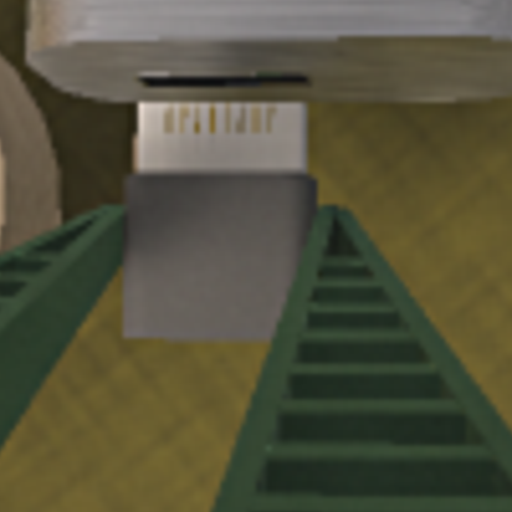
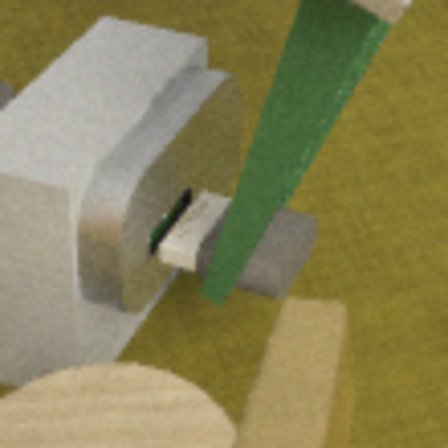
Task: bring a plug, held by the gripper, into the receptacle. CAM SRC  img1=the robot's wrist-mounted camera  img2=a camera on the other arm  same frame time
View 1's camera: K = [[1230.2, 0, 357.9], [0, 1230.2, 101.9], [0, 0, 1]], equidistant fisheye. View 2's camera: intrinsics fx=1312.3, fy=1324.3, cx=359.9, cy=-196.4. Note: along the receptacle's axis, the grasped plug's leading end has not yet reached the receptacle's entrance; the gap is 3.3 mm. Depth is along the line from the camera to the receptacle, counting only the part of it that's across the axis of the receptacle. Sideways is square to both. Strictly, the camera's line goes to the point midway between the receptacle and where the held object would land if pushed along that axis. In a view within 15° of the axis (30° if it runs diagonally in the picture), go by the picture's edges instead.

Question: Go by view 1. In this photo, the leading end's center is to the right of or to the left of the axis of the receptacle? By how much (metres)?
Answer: 0.000 m
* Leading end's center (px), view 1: (223, 105)
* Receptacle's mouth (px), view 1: (224, 80)
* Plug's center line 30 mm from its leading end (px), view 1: (218, 338)
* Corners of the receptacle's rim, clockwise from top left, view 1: (135, 76), (308, 74), (312, 84), (146, 86)
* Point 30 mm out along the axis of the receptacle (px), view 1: (220, 312)
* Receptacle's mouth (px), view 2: (169, 222)
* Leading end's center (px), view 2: (182, 225)
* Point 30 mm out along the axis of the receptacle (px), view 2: (285, 252)
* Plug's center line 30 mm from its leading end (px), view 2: (297, 257)
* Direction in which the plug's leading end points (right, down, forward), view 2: [-0.94, -0.15, 0.31]
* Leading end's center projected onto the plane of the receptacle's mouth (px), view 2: (169, 222)
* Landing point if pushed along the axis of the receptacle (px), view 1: (224, 80)
